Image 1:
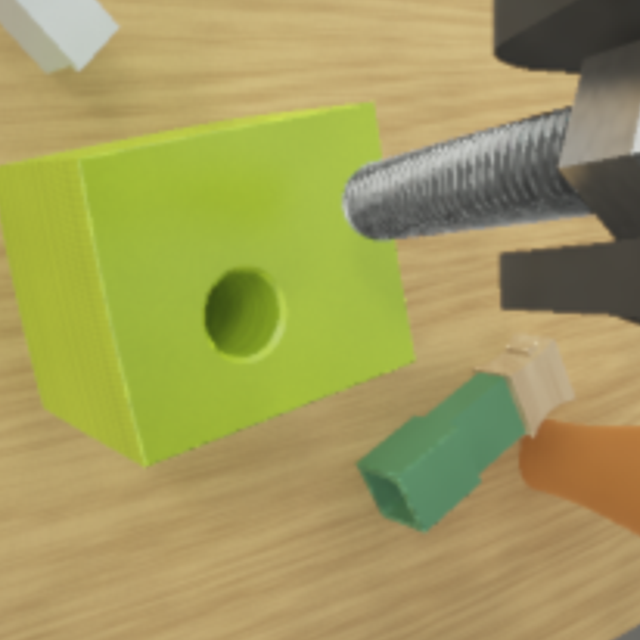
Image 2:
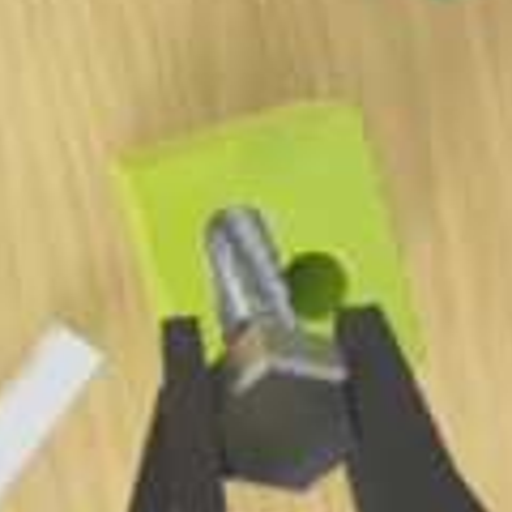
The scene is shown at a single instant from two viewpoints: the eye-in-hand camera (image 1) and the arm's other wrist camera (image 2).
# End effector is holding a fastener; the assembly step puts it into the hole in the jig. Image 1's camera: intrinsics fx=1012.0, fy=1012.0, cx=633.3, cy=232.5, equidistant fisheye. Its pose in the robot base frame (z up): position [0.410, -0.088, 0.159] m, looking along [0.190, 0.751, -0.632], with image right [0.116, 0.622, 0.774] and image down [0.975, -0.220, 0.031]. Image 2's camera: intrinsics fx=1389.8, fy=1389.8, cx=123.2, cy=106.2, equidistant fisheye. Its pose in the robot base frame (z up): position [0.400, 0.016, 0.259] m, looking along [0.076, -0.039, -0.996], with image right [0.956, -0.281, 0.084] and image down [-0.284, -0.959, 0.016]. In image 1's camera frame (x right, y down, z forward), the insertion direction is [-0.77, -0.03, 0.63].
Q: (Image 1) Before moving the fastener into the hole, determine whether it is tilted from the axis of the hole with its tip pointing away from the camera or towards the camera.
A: Away
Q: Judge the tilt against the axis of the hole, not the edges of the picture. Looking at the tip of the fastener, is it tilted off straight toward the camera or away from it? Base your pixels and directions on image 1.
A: Away
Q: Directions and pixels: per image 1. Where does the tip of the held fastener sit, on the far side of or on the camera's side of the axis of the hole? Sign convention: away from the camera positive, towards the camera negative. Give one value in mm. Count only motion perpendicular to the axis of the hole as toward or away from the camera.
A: 9.6
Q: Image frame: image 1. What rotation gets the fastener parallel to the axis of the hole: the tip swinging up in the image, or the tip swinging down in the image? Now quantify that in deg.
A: Up, 4°
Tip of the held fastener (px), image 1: (376, 202)
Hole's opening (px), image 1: (245, 315)
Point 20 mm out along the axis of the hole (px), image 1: (329, 331)
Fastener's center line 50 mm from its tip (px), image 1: (619, 152)
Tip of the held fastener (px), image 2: (235, 233)
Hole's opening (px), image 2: (316, 285)
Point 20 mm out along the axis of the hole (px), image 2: (346, 305)
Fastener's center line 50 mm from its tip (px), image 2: (272, 376)
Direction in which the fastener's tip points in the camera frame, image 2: [-0.01, -0.24, 0.97]
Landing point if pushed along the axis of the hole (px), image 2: (221, 224)
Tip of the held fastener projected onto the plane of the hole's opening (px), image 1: (317, 201)
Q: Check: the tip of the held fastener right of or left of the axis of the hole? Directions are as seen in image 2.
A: Left
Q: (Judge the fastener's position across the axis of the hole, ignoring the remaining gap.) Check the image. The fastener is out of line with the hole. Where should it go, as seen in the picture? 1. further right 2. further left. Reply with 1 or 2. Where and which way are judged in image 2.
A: 1
